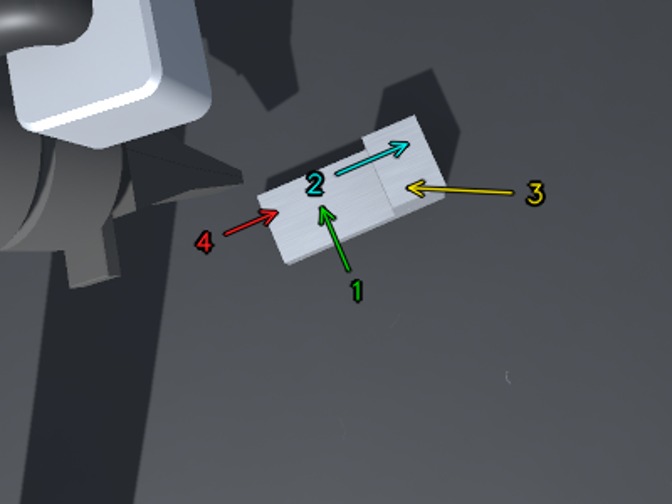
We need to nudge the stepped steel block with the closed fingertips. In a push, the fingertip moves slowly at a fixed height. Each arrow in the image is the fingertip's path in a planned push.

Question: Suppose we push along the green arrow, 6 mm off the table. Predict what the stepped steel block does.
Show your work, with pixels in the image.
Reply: The push goes from (348, 270) to (322, 208).
In the image, it goes mostly up.
The center of mass is at (371, 185).
The push's line passes left of the center of mass.
Pushing up, left of the center of mass, turns it clockwise.
Answer: It slides, and turns clockwise by about 30° (seen from above).
